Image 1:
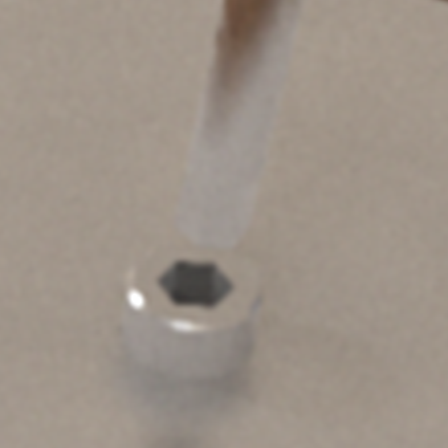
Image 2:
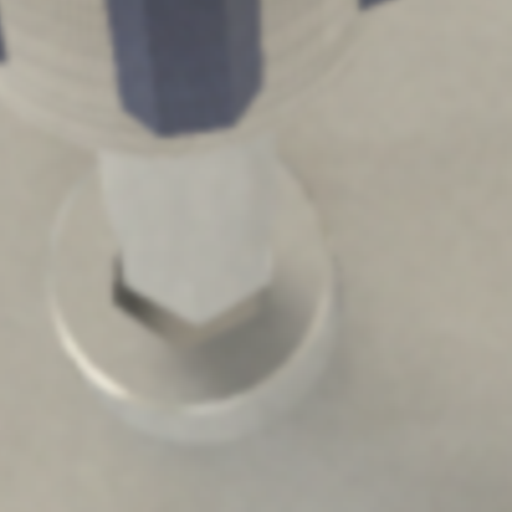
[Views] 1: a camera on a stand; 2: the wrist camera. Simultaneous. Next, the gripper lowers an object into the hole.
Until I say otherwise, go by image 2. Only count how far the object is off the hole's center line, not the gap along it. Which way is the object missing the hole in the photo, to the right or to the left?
It's missing it to the right.
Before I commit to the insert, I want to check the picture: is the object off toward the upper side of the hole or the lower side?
It's off toward the lower side in the picture.
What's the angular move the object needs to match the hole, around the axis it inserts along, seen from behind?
6 degrees clockwise
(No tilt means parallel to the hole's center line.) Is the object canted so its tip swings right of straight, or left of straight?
Left
